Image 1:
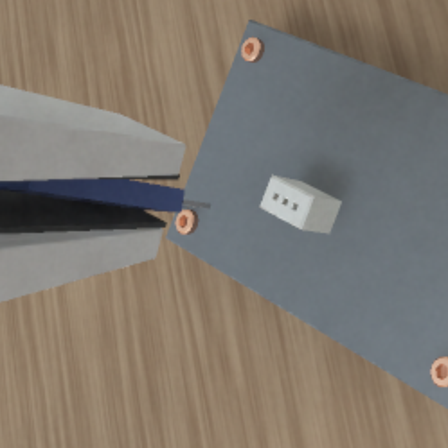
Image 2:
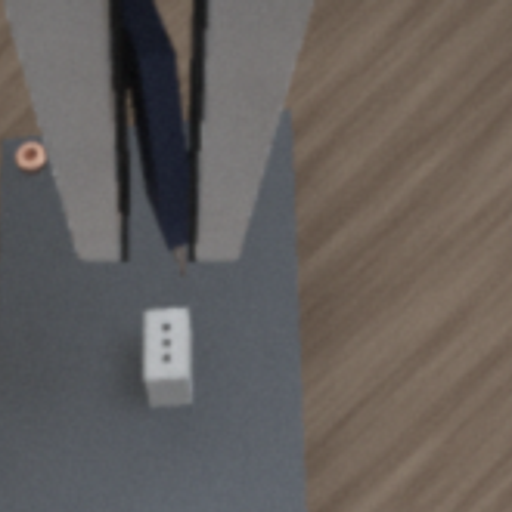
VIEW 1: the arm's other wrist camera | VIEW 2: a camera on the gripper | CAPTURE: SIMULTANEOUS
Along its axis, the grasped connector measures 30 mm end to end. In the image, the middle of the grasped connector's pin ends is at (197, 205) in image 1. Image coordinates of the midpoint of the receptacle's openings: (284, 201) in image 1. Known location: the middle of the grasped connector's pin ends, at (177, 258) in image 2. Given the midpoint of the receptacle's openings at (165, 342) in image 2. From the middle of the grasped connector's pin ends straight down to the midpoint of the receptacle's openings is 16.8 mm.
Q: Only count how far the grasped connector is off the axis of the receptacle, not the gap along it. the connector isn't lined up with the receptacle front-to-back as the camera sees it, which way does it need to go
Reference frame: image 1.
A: forward, toward the camera
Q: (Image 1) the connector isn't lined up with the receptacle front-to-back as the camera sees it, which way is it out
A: back, away from the camera
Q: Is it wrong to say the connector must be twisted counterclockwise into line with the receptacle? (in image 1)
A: Yes
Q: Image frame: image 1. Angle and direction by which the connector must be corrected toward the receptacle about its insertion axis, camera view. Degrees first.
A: 18° clockwise
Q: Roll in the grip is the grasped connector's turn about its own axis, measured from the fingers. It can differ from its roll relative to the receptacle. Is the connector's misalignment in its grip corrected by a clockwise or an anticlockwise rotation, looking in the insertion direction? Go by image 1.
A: Clockwise
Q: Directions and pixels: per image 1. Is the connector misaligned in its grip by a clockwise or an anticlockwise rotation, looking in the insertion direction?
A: Anticlockwise
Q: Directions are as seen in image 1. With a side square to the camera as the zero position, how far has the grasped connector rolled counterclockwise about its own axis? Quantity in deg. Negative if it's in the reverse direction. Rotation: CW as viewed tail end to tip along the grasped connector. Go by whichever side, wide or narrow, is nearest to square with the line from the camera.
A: 4
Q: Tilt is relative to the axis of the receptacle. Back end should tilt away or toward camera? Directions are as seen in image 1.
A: away
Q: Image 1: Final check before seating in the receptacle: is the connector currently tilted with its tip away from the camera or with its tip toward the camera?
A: It is tilted with its tip 2° away from the camera.
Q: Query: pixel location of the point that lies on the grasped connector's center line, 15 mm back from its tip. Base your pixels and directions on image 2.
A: (162, 155)
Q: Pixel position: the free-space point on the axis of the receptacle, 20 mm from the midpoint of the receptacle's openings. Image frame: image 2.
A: (148, 241)
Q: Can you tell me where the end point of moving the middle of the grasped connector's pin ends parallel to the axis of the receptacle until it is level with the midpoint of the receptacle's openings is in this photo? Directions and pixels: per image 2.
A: (188, 341)
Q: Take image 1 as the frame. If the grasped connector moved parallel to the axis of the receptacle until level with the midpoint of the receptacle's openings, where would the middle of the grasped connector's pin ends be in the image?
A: (277, 218)
